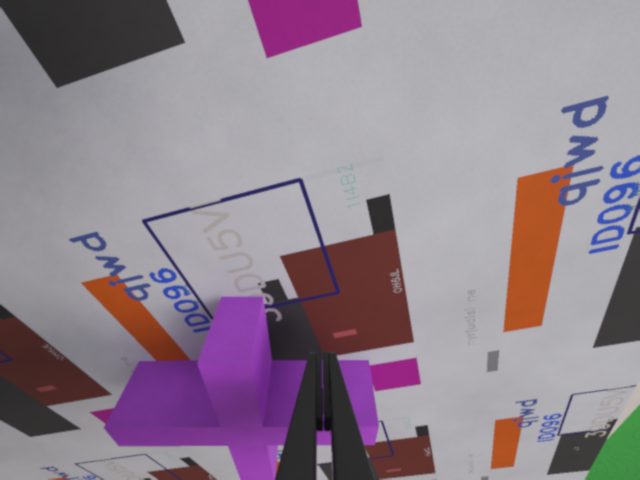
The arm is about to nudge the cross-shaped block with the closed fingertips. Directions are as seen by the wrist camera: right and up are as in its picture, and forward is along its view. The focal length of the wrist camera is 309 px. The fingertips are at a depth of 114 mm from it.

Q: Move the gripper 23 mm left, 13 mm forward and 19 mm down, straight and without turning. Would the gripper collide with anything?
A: Yes.

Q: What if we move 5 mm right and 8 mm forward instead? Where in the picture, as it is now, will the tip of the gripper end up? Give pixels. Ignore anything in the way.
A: (334, 350)
